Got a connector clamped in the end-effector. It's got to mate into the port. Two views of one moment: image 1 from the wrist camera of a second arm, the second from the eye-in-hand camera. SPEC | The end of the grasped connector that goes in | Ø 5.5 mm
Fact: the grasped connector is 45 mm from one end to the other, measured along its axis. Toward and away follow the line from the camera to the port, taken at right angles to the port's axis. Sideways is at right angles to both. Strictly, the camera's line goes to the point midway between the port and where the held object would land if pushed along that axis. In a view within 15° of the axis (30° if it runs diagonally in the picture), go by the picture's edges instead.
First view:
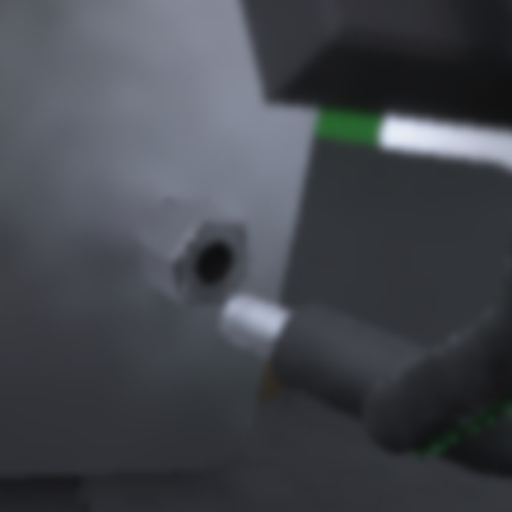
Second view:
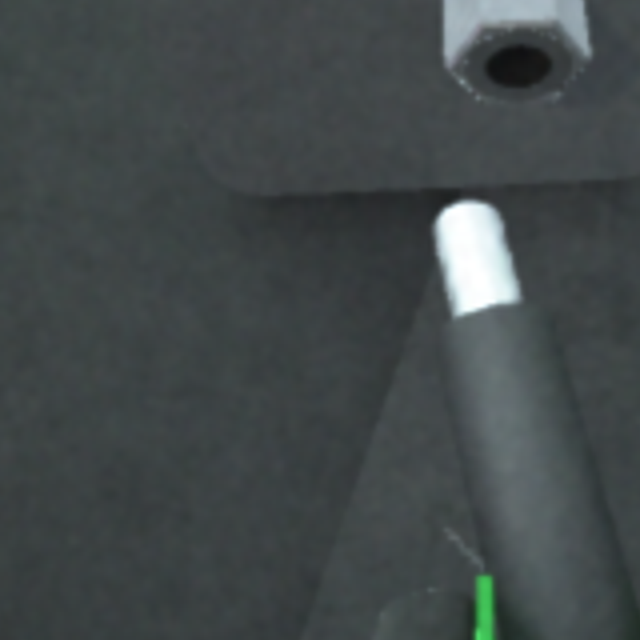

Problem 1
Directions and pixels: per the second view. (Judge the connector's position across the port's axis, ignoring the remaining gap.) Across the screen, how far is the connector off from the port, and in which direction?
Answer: 5 mm to the left
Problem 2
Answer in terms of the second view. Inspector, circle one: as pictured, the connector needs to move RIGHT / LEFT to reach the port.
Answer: Right
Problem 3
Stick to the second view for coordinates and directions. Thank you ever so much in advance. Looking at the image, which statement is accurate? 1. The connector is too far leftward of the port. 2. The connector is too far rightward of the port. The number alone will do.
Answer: 1
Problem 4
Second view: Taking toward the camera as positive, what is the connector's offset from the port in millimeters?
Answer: -2 mm
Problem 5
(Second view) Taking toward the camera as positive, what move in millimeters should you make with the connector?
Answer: 2 mm
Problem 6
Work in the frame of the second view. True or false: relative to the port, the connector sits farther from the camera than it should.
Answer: True
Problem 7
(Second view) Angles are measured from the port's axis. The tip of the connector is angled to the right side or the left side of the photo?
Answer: It is angled to the left side.
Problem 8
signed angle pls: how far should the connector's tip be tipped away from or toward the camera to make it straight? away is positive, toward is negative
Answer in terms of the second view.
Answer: -1.7°
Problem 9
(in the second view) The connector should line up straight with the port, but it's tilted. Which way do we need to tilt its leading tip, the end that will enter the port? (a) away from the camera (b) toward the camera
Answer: b
